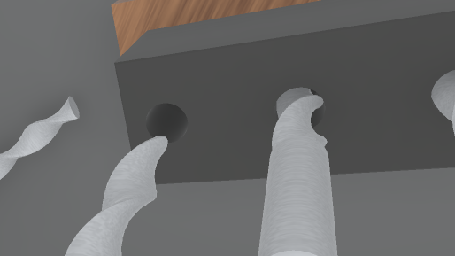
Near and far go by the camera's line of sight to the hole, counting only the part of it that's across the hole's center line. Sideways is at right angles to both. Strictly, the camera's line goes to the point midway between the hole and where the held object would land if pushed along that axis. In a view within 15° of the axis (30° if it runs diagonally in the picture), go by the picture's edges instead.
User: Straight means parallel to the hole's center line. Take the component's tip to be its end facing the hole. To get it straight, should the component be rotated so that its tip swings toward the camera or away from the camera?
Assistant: Away from the camera

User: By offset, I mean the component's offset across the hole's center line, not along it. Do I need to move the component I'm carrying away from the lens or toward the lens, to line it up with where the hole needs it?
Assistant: I need to move it away from the lens.
